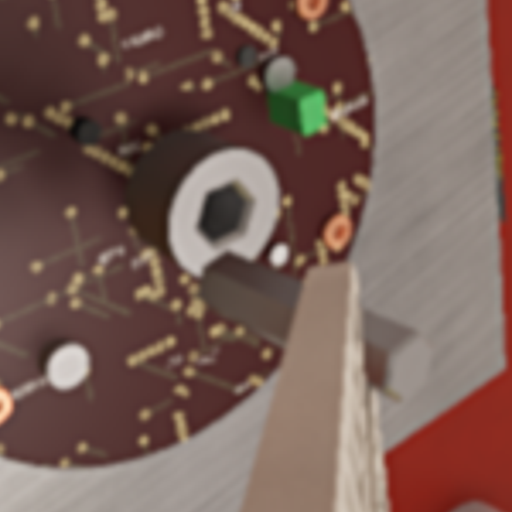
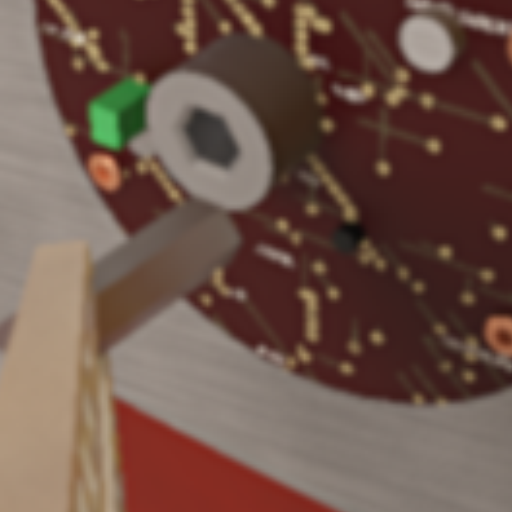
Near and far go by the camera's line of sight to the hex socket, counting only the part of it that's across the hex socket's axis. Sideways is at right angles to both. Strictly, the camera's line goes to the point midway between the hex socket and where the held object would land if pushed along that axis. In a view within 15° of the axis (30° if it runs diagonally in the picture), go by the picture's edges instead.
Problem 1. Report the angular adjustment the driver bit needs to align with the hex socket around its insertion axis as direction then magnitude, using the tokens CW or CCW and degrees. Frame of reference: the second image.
CW 5

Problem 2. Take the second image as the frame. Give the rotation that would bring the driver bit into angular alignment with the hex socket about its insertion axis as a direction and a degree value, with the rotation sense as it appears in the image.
clockwise 5 deg

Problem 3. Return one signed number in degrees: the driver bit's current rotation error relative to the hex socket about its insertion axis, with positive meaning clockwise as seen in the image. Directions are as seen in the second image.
-5

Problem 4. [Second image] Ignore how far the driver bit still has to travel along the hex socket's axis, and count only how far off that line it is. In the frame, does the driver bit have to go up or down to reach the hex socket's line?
It has to go up in the frame.

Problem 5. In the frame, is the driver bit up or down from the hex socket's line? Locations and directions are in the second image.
It's down from the line in the frame.

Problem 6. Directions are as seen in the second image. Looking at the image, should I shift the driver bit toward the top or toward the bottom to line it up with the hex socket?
Shift it toward the top of the image.

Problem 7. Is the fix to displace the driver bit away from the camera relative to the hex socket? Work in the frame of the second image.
Yes

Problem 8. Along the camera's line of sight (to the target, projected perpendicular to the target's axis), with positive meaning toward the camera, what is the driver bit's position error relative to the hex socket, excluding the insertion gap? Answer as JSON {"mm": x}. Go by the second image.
{"mm": 8.3}

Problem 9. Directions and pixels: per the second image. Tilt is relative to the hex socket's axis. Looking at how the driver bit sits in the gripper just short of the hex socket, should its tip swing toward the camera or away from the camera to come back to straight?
Its tip should swing 3° away from the camera.

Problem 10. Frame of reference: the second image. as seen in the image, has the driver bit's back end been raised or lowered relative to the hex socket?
it's been raised.
